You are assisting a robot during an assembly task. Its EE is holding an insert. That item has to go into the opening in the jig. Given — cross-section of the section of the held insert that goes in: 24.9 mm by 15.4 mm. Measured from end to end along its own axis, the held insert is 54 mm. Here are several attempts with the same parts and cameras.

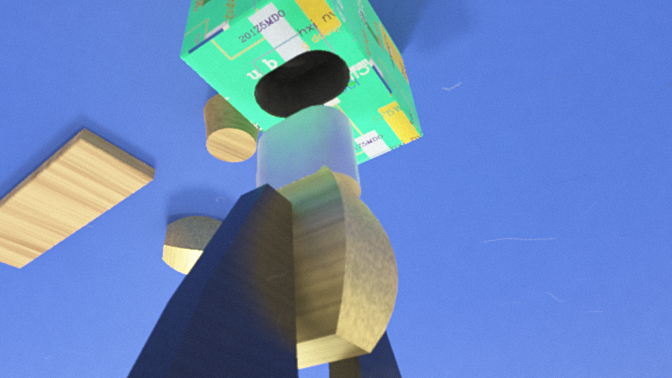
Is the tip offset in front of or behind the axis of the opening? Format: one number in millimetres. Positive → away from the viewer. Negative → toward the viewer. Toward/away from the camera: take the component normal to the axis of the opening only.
0
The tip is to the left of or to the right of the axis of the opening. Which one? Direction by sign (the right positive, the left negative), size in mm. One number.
0
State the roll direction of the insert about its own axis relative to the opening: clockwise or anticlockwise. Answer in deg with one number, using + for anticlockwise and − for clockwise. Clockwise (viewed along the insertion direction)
0
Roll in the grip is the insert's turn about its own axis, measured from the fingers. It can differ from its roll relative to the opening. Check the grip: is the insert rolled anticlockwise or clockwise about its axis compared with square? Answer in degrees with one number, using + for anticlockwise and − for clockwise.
0
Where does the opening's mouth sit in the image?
(301, 86)
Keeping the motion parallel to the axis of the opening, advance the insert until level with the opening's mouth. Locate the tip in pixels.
(301, 86)
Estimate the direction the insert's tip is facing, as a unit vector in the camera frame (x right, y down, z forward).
[-0.02, -0.79, 0.61]
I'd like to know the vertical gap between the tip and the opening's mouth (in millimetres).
18

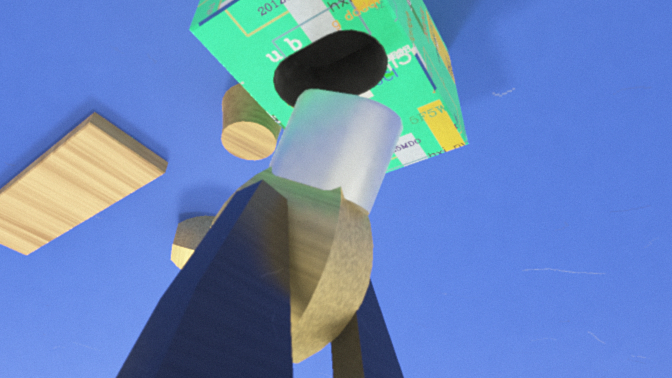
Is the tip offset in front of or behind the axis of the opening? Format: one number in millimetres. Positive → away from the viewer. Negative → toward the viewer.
1
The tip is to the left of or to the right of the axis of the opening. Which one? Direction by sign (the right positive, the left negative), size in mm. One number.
5
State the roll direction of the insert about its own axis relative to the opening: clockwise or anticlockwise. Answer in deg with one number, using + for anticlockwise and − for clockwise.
-11
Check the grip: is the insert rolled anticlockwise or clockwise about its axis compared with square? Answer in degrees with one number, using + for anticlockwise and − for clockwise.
-12
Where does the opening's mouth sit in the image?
(328, 74)
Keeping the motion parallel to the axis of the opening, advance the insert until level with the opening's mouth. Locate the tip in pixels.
(350, 77)
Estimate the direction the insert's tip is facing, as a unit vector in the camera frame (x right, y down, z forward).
[0.39, -0.91, 0.14]
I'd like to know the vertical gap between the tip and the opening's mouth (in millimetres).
11

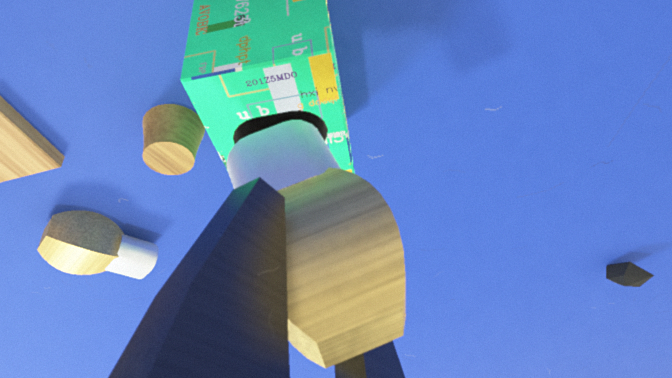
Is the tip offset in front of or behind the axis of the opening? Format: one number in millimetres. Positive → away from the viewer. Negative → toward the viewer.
-11
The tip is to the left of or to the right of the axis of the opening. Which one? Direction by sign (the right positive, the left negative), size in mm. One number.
-2
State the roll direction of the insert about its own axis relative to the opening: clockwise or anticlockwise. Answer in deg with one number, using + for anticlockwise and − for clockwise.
-2
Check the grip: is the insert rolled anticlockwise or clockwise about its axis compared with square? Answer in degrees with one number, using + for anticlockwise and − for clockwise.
-24
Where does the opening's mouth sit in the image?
(280, 136)
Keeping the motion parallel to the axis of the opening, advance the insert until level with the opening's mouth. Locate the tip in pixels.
(272, 109)
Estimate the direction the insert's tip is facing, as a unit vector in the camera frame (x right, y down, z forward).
[-0.32, -0.67, 0.67]
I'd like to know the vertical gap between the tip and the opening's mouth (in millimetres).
15

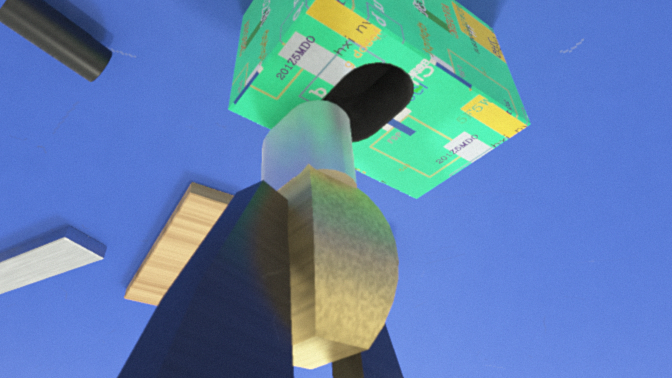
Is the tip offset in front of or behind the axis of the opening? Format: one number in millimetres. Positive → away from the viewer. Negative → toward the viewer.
4
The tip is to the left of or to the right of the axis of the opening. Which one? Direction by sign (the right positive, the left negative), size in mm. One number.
-14
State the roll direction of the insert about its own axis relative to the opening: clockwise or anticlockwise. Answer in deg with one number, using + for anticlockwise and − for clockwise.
-4
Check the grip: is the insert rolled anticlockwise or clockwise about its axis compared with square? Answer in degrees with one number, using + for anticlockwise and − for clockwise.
18
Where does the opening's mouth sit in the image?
(361, 106)
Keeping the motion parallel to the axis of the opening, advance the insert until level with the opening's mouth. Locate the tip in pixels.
(304, 121)
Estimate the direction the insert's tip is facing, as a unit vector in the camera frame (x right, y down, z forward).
[-0.01, -0.81, 0.59]
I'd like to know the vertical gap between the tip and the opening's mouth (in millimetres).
4

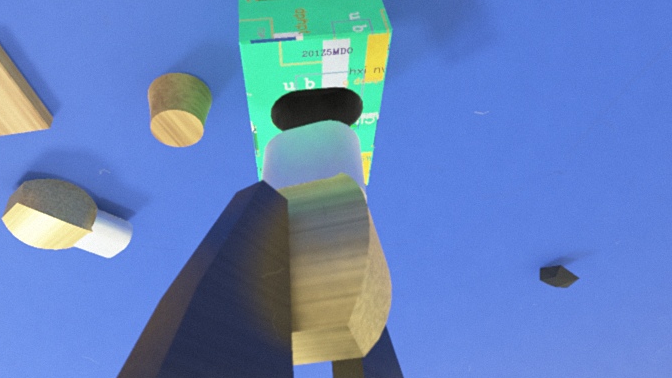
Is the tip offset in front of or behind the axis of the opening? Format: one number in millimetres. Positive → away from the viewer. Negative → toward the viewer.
-8
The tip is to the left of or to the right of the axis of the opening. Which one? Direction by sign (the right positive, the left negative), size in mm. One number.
-3
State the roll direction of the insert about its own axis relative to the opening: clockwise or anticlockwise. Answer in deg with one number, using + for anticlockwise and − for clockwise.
17
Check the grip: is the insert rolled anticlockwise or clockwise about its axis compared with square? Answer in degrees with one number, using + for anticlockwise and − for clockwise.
-16
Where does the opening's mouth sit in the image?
(316, 111)
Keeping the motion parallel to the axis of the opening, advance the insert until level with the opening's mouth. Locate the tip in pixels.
(303, 92)
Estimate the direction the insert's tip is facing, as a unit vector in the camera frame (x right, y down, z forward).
[0.03, -0.71, 0.70]
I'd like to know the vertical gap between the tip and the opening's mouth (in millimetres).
21

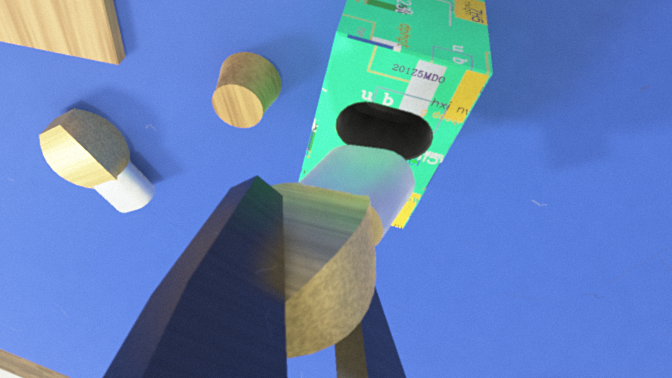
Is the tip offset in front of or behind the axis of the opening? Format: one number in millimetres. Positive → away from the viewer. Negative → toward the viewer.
-2
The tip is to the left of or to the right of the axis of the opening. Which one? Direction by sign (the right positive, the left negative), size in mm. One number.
-2
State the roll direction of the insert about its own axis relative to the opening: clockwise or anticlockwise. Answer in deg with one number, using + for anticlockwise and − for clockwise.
24
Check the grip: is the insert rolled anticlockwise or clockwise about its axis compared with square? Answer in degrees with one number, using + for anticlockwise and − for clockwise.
-14
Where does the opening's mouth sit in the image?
(383, 132)
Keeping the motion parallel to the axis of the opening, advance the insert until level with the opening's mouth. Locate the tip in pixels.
(377, 127)
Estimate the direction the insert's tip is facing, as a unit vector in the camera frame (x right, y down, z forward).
[0.53, -0.52, 0.66]
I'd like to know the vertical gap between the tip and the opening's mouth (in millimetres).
18

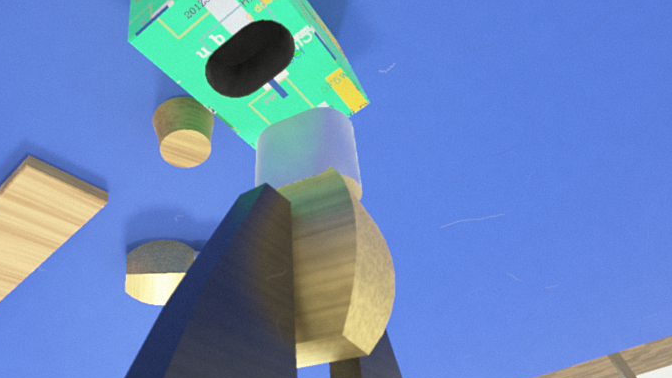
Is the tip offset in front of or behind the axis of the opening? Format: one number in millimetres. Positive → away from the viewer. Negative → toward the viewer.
6
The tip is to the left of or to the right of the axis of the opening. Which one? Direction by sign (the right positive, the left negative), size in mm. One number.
8
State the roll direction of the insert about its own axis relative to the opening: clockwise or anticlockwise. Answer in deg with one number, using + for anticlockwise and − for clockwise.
-7
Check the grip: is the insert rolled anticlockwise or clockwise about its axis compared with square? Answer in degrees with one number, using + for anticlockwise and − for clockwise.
-7
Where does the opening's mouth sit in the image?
(250, 60)
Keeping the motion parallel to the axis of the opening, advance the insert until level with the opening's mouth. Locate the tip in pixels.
(281, 71)
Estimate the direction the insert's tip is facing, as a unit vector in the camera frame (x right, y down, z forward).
[-0.02, -0.79, 0.61]
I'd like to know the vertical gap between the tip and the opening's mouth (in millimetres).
30

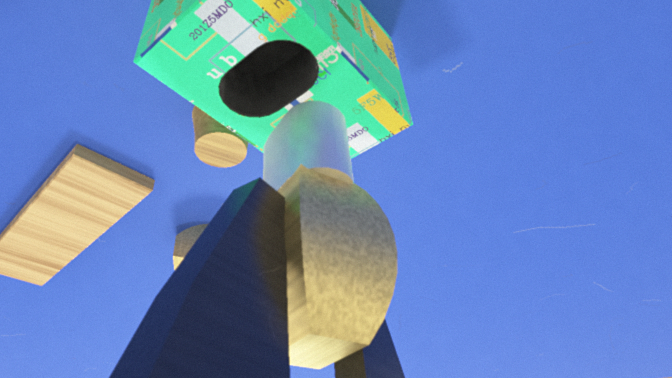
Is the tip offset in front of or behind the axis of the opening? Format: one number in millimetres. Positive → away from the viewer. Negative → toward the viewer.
7
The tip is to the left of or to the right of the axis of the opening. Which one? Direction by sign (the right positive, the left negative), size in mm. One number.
9
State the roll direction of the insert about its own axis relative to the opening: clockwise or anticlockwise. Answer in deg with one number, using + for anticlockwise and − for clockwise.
19
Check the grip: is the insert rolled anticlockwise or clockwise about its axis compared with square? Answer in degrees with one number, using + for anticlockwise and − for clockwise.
25
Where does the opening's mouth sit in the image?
(267, 81)
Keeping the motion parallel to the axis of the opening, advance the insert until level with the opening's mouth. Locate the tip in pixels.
(301, 102)
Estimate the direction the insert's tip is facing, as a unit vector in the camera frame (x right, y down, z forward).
[-0.02, -0.80, 0.61]
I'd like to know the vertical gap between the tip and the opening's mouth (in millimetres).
12
